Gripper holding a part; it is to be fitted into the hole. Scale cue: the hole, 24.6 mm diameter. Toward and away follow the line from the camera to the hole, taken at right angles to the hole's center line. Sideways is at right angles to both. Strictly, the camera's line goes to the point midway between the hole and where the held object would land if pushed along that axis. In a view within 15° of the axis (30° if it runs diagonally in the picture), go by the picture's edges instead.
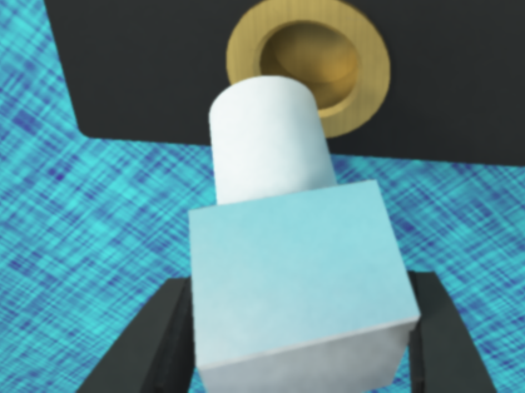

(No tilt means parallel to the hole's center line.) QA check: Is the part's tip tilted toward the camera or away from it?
The tip is tilted 10° toward the camera.
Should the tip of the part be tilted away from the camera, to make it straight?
Yes
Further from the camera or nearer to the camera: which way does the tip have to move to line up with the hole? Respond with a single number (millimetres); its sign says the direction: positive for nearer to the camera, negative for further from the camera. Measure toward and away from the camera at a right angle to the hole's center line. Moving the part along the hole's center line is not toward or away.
7.4
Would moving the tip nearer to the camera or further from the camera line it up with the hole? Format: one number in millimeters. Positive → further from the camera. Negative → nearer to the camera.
-7.4
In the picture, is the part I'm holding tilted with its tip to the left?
Yes
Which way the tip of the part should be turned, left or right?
It should be turned to the right.
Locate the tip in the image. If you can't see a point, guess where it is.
(264, 113)
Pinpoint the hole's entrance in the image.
(307, 71)
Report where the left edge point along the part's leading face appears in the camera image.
(210, 111)
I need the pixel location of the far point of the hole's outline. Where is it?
(293, 110)
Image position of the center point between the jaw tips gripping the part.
(304, 291)
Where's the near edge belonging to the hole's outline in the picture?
(323, 28)
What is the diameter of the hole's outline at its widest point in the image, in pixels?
100 px
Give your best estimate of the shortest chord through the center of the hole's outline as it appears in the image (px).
86 px
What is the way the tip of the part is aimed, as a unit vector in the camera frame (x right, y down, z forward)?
[-0.25, -0.71, 0.65]
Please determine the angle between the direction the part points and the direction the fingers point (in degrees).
20 deg
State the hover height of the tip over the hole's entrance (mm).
12.5 mm
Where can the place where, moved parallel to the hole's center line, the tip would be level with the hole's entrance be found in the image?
(274, 86)
